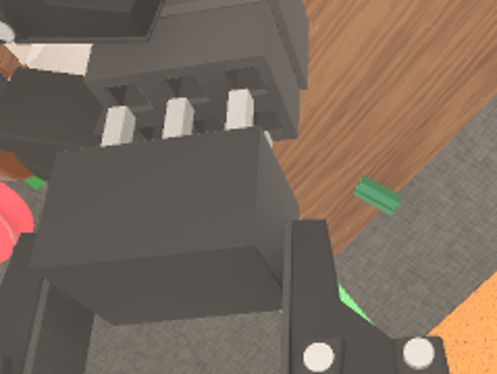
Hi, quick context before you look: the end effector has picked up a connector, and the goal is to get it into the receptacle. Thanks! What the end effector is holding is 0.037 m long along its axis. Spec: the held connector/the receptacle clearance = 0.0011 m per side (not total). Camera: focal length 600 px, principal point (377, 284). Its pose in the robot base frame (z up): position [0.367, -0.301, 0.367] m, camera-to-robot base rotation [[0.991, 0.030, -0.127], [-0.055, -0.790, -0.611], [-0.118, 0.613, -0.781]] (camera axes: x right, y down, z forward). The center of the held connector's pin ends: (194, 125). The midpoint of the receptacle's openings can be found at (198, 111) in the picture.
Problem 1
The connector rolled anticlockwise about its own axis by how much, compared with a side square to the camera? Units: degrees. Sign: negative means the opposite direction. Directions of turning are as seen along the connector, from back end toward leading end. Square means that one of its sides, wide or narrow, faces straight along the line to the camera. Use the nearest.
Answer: +28.0
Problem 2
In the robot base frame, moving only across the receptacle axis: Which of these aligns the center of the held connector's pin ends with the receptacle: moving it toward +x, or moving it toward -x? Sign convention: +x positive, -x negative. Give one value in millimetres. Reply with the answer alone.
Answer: 0
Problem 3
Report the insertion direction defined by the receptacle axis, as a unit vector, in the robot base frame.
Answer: [-0.12, 0.44, -0.89]
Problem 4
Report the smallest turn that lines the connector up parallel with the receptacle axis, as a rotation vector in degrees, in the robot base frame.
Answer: [0, 0, 0]
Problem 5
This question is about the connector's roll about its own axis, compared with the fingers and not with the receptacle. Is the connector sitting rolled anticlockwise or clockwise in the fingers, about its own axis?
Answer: anticlockwise
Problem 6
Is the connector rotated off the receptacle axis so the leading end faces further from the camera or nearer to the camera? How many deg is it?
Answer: 0.0°
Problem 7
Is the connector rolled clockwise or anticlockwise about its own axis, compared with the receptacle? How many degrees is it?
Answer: 0.0°
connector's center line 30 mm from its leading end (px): (178, 257)
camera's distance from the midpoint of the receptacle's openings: 13.3 cm
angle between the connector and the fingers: 1.0°
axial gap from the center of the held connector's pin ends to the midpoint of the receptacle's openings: 4 mm
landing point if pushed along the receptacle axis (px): (196, 108)
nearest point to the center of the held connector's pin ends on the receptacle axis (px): (196, 128)
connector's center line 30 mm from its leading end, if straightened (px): (178, 257)
